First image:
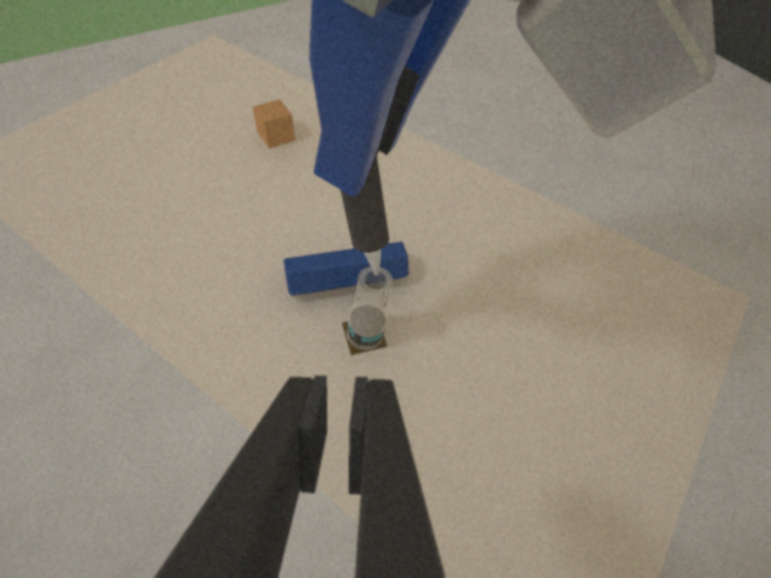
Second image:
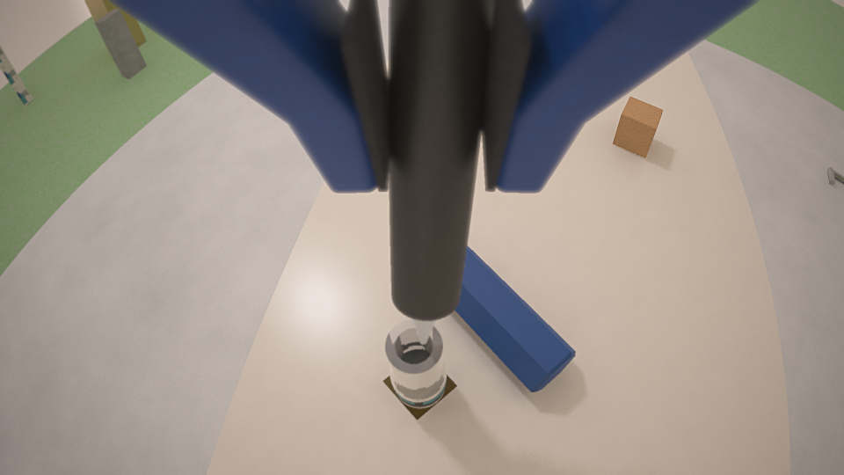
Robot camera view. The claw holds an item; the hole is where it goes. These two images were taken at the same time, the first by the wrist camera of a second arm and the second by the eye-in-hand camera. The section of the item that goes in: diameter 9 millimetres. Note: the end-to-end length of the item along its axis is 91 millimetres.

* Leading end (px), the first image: [376, 273]
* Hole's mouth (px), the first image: [375, 280]
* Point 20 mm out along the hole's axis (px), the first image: [381, 250]
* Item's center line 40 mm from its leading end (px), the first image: [362, 196]
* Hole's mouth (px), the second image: [413, 345]
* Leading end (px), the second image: [423, 341]
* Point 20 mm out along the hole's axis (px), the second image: [409, 319]
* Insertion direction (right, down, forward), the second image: [0.02, 0.53, 0.85]
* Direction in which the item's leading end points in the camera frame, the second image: [-0.04, 0.77, 0.64]
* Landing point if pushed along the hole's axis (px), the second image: [423, 343]
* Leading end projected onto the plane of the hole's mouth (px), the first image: [376, 275]

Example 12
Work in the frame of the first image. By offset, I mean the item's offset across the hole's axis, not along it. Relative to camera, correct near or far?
Near

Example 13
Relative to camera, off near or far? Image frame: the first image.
Far

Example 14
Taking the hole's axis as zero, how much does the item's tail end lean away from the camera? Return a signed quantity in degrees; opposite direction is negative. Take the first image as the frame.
8
